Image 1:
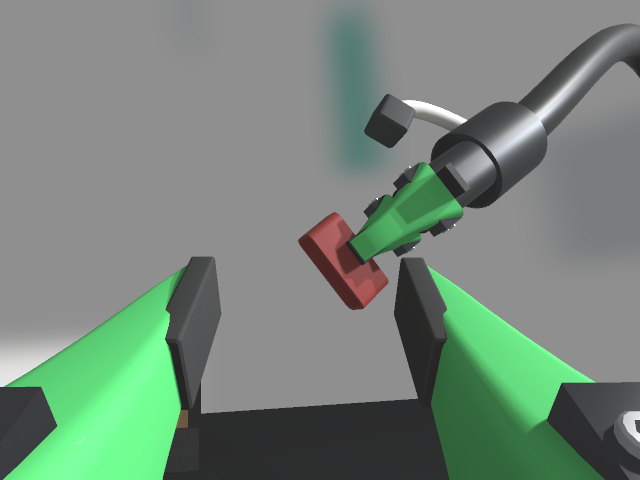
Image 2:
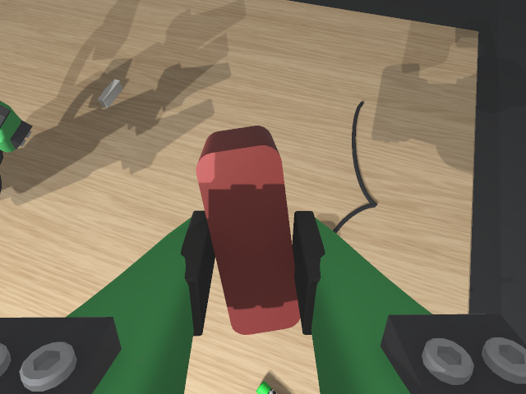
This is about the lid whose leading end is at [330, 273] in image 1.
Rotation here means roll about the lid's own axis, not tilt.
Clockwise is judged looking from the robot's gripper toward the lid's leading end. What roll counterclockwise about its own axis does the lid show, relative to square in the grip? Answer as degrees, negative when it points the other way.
8.9
